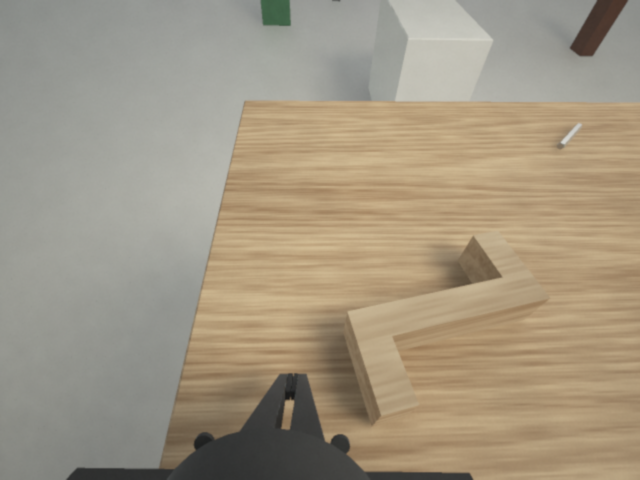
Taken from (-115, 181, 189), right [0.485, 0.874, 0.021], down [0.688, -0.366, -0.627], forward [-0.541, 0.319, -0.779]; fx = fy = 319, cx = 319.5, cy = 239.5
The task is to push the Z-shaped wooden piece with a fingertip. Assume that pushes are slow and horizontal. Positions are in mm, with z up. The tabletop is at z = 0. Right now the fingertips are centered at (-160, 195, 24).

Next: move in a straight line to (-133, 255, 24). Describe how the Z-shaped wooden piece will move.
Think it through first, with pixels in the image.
The push goes from (293, 377) to (423, 365).
In the image, it goes mostly right.
The center of mass is at (442, 316). Projected to the push's height, it's at (448, 308).
The push's line passes below the center of mass.
Pushing right, below the center of mass, turns it counterclockwise.
Answer: It slides, and turns counterclockwise by about 15° (seen from above).

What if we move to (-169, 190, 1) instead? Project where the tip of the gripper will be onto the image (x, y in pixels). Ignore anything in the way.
(280, 378)
